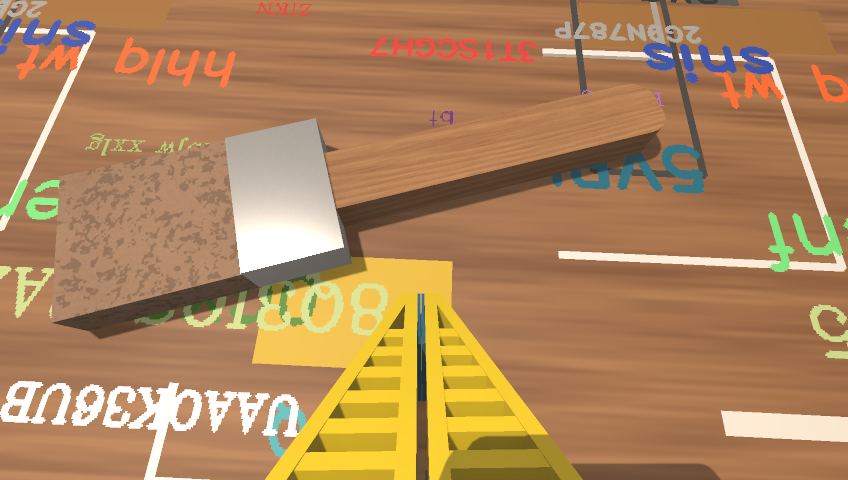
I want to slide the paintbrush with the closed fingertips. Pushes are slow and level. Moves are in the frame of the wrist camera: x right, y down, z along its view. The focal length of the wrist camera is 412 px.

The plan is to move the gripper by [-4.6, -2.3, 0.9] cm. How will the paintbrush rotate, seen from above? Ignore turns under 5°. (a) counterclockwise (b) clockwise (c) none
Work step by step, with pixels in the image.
The push goes from [421, 319] to [251, 230].
In the image, it goes mostly left.
The center of mass is at [331, 191].
The push's line passes below the center of mass.
Pushing left, below the center of mass, turns it clockwise.
Answer: b
